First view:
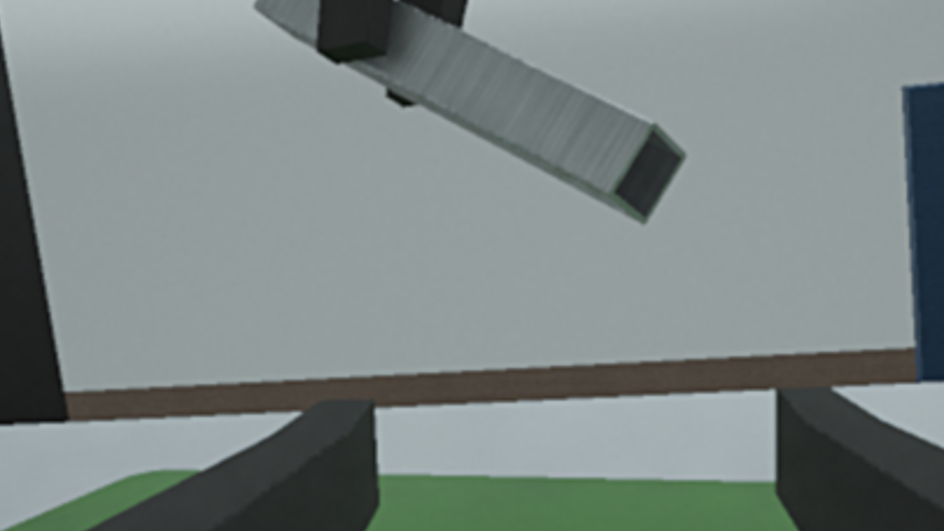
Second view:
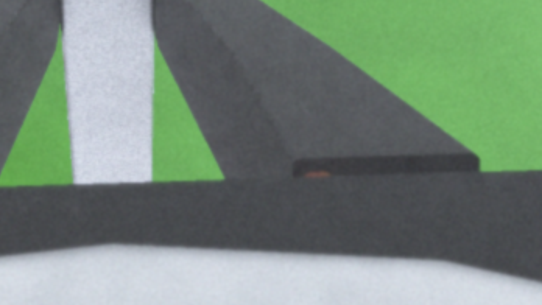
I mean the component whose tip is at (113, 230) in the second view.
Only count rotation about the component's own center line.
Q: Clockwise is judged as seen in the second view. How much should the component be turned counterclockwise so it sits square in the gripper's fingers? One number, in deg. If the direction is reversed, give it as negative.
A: -2

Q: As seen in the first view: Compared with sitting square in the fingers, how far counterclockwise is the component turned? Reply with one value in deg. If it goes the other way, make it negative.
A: -2

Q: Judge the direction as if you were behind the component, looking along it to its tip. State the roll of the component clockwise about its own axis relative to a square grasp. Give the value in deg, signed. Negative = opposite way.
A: -2

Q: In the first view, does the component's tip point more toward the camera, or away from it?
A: toward

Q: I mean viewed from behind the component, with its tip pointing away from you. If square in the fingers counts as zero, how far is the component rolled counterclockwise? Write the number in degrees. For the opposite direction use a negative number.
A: 2
